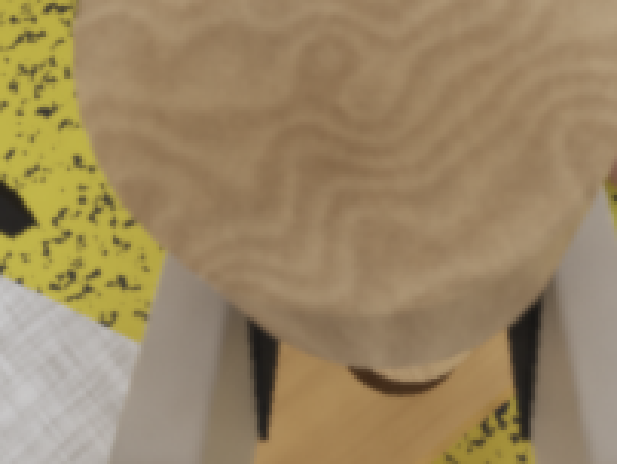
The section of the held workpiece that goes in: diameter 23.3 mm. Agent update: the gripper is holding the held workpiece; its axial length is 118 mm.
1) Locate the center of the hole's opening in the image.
(401, 328)

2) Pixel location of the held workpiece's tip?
(412, 306)

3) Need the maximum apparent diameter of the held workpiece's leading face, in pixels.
148

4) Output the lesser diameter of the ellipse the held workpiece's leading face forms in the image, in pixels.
146

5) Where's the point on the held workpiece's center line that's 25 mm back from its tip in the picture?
(407, 281)

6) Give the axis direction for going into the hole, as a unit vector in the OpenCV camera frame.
[0.02, 0.32, 0.95]

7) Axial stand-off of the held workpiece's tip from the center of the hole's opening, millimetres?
Can't tell exactly from nearly end-on: roughly 11 to 33 mm. A look from the side would settle it.

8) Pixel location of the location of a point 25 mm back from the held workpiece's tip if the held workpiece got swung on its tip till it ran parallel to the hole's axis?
(411, 274)

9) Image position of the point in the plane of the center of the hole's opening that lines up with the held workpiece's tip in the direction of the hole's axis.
(413, 331)

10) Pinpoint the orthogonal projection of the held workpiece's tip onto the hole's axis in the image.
(399, 302)

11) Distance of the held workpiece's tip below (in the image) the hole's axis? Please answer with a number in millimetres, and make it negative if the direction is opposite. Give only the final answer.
+1

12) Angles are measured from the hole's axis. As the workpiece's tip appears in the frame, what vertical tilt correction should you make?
Tip tilted down

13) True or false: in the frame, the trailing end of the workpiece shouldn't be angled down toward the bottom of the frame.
True

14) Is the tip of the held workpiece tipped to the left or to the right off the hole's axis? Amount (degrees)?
1° right

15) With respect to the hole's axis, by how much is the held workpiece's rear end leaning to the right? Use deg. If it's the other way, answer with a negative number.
-1

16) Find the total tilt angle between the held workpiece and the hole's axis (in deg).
2
